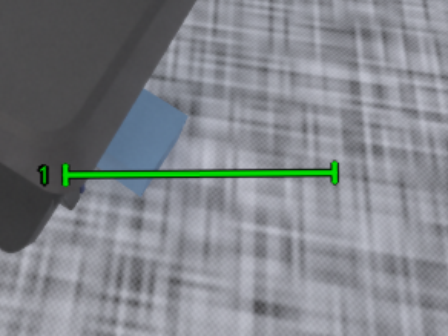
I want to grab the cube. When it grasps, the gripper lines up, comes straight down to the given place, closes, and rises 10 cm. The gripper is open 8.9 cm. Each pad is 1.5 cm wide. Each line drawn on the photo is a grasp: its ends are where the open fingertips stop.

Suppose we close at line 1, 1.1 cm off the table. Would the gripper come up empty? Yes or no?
Yes
